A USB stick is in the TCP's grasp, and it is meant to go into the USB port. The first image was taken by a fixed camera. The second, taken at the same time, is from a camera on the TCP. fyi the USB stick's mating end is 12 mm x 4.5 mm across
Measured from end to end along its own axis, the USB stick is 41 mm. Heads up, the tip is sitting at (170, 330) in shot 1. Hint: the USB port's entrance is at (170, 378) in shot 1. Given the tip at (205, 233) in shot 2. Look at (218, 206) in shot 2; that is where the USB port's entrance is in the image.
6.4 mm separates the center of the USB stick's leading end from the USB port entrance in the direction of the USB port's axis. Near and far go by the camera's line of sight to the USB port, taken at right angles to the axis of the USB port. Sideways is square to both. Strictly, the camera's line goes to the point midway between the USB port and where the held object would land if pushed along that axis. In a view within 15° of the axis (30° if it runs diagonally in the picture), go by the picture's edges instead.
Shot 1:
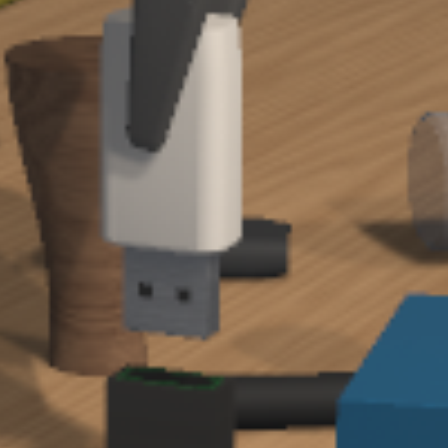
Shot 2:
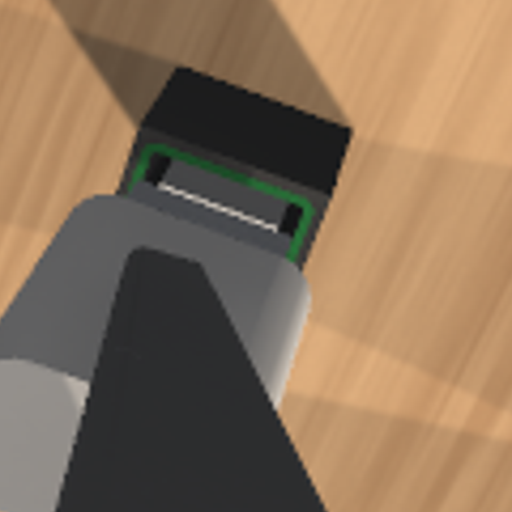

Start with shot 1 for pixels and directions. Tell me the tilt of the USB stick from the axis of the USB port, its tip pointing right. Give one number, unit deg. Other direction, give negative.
0.0

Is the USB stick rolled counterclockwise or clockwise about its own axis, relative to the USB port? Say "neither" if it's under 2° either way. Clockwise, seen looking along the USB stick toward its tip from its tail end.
neither
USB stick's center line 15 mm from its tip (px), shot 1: (170, 218)
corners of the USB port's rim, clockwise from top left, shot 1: (120, 377), (134, 368), (220, 378), (207, 388)
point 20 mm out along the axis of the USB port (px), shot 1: (171, 229)
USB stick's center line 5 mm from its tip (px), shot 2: (194, 256)
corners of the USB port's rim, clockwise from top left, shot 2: (152, 150), (305, 207), (284, 262), (133, 205)
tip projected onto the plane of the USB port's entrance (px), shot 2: (218, 206)
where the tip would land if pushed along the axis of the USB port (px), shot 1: (170, 378)
